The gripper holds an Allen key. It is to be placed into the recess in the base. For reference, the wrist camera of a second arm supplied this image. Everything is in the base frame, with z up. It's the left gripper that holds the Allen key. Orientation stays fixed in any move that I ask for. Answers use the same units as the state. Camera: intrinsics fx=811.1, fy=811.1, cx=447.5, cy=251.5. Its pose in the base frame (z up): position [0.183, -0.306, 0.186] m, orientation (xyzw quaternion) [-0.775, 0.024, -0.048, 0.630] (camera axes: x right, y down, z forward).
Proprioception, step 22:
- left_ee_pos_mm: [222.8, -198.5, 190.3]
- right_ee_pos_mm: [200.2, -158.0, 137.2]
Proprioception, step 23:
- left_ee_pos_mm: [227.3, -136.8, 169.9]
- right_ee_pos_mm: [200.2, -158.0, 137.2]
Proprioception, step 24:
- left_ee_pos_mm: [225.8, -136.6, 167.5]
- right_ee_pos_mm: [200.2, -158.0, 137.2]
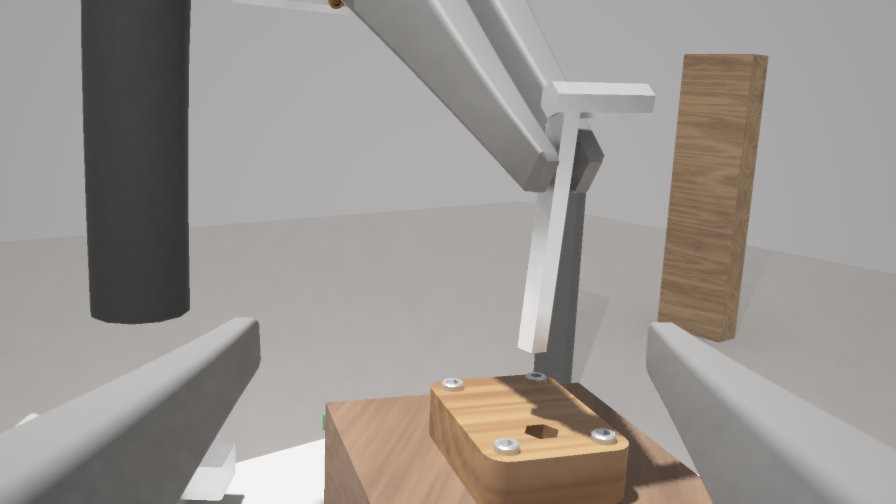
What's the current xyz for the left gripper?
[225.8, -136.6, 167.5]

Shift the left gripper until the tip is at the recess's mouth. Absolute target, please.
[227.0, -147.2, 151.1]
